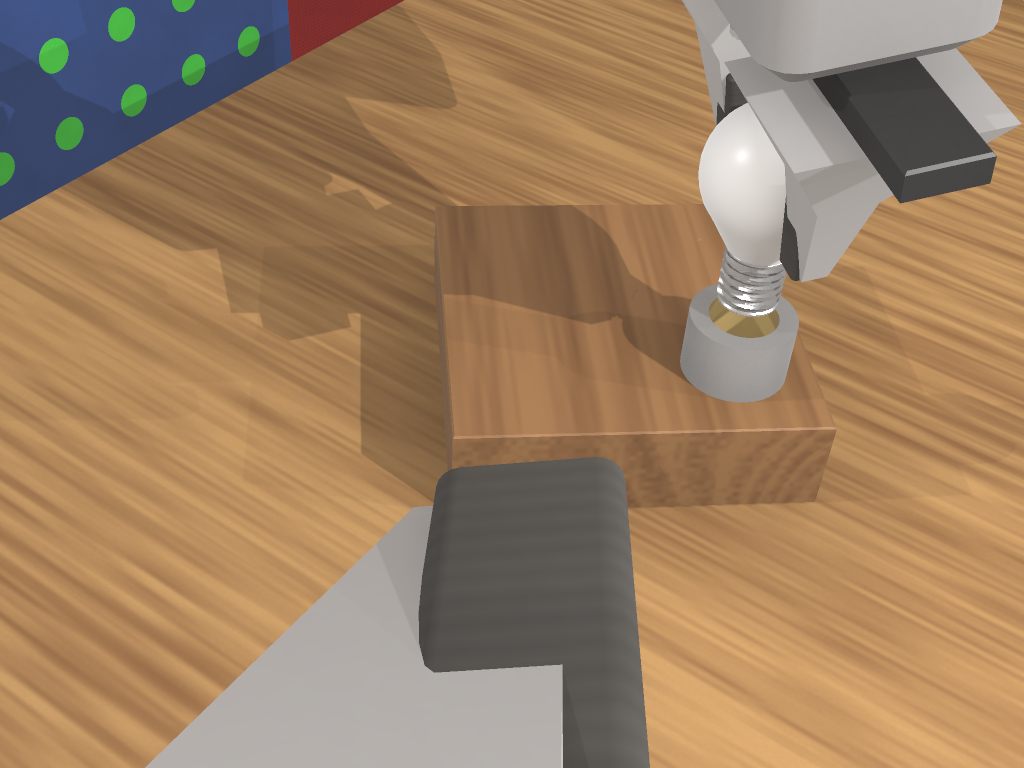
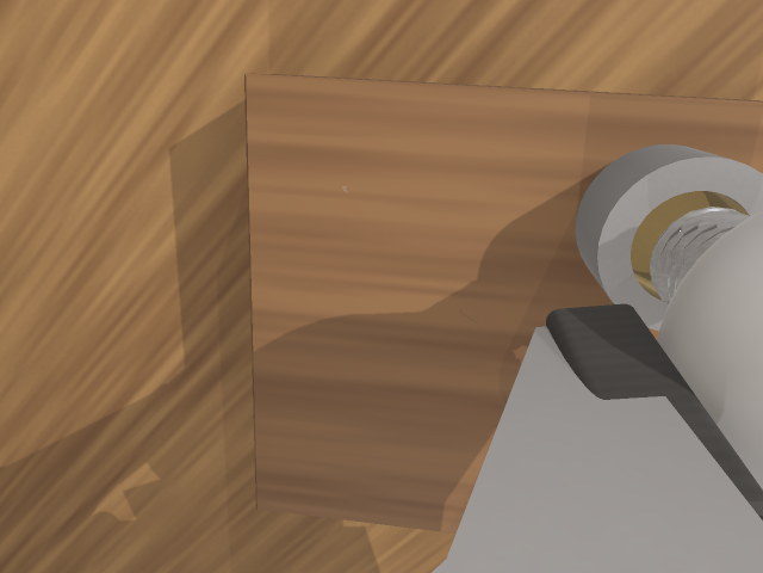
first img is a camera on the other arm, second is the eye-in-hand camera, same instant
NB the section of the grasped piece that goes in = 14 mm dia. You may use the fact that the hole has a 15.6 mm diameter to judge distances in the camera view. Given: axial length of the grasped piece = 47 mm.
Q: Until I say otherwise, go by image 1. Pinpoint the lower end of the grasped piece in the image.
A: [747, 298]
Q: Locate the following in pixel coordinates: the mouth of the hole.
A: [744, 315]
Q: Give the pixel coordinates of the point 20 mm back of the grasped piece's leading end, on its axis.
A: [764, 222]
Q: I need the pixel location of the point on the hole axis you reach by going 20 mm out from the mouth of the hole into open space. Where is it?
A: [760, 240]
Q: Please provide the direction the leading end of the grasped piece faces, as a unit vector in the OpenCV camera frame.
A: [-0.05, 0.74, 0.67]
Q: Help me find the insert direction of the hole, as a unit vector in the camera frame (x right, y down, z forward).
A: [-0.05, 0.74, 0.67]
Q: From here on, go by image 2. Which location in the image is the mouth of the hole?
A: [692, 249]
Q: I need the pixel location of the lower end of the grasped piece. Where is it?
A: [705, 260]
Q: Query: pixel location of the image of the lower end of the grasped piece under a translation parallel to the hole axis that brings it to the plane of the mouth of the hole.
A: [691, 250]
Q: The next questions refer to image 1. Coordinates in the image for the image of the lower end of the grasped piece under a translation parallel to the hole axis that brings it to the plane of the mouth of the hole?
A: [743, 314]
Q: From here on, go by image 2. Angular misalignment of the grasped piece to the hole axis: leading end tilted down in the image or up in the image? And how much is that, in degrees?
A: 0°
